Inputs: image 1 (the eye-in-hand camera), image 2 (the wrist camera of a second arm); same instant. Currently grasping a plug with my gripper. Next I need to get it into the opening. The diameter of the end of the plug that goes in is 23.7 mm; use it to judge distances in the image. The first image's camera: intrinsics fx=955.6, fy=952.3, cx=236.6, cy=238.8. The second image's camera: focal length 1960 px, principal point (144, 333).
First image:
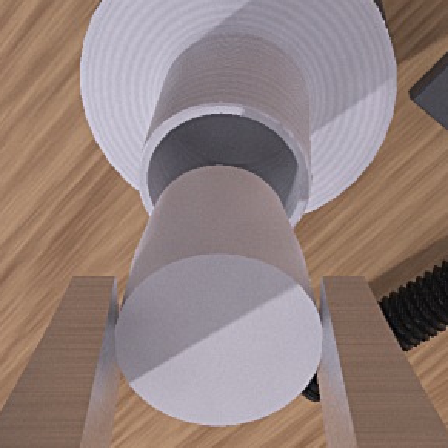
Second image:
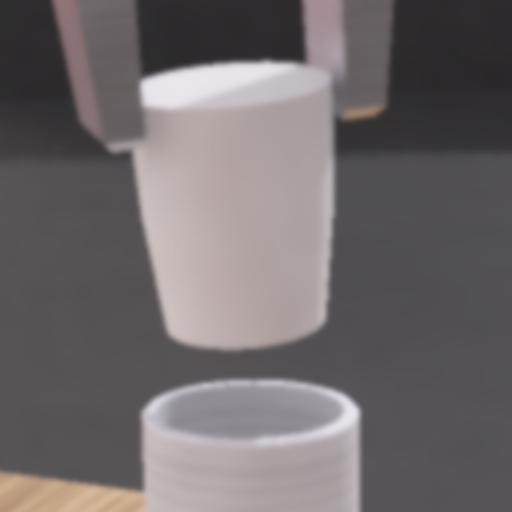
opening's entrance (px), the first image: (223, 183)
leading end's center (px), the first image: (218, 226)
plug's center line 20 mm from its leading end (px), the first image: (219, 297)
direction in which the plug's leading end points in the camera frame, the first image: [-0.02, -0.48, 0.88]
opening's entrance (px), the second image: (250, 409)
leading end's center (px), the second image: (245, 321)
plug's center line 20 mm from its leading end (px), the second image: (234, 169)
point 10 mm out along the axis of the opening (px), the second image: (248, 334)
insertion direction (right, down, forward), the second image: [0.03, 0.97, 0.25]
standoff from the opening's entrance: 11 mm
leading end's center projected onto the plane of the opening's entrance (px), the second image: (247, 407)
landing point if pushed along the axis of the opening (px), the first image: (224, 189)
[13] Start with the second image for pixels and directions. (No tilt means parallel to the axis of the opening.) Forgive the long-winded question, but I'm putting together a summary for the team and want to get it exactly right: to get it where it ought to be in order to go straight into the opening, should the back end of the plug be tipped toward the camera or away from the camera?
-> Away
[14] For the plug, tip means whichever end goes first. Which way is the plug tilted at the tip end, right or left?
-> Right
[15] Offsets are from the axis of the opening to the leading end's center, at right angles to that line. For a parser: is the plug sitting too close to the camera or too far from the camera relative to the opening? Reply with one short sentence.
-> It is too far from the camera.
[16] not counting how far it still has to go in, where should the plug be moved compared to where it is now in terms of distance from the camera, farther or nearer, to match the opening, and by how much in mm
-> nearer, 1 mm
